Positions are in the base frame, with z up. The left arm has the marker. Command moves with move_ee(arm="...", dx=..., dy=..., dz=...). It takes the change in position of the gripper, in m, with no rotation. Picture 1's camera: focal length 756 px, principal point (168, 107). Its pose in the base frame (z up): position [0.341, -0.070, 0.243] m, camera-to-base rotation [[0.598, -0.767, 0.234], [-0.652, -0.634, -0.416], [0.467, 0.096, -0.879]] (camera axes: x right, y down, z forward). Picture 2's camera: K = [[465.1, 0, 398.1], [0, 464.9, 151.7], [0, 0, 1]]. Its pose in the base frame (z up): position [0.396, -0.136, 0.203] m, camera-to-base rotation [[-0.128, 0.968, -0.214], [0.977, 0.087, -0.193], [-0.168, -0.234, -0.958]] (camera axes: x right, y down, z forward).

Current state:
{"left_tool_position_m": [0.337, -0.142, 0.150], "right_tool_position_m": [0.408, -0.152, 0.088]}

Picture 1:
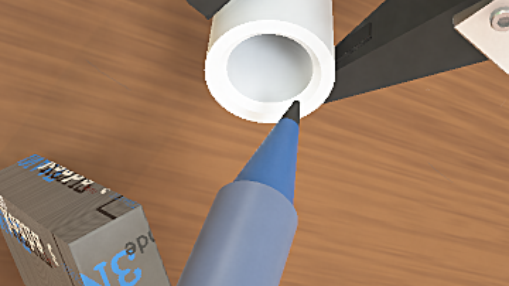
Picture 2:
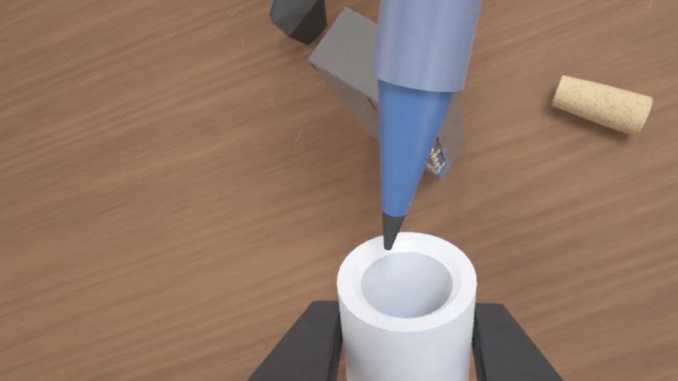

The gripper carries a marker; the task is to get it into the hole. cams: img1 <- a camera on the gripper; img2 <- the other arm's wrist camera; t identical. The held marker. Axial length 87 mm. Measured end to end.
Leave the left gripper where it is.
move_ee(arm="left", dx=0.000, dy=0.000, dz=0.000)
